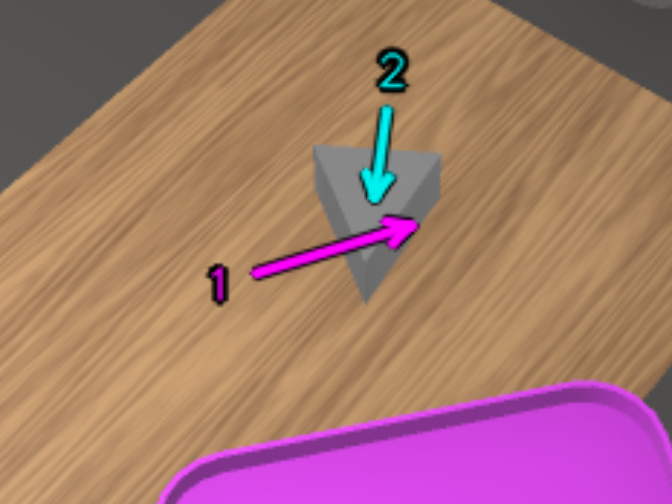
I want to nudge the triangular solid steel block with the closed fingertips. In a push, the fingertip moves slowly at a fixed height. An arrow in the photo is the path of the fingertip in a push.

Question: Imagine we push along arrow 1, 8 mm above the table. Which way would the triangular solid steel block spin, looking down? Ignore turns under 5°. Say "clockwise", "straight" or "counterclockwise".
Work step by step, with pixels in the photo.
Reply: The push goes from (256, 273) to (411, 225).
In the photo, it goes mostly right.
The center of mass is at (373, 207). Projected to the push's height, it's at (373, 218).
The push's line passes below the center of mass.
Pushing right, below the center of mass, turns it counterclockwise.
Answer: counterclockwise
